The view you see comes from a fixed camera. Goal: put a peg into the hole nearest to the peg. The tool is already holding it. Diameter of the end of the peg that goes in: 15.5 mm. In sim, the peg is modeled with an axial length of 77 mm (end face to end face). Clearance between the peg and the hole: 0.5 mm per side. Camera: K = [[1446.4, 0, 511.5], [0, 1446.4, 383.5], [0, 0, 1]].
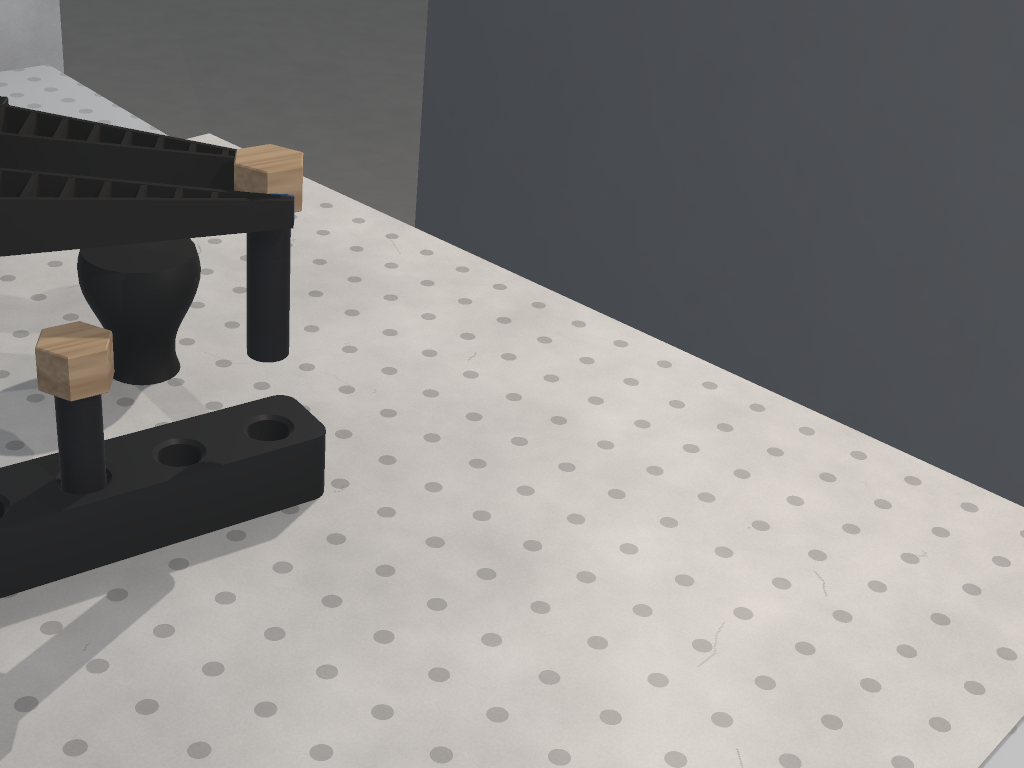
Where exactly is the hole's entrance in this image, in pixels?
(268, 427)
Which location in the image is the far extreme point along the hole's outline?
(268, 416)
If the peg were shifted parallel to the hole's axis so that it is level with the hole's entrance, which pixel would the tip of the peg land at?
(267, 427)
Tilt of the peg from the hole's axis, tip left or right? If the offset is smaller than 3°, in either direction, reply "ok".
ok
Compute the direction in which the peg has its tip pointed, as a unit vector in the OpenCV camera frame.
[-0.09, 0.86, 0.50]
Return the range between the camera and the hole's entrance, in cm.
55.9 cm
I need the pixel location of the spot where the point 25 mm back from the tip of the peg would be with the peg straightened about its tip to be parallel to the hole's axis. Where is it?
(268, 291)
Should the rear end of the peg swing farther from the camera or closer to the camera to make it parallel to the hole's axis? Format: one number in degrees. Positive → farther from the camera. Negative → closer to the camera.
0
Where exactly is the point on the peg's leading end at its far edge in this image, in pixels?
(268, 342)
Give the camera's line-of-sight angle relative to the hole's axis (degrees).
58
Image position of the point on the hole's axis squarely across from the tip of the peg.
(269, 352)
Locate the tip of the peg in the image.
(268, 352)
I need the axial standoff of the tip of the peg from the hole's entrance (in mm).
32.7
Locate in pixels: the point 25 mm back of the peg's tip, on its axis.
(268, 291)
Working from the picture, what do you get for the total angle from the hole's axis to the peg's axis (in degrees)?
0
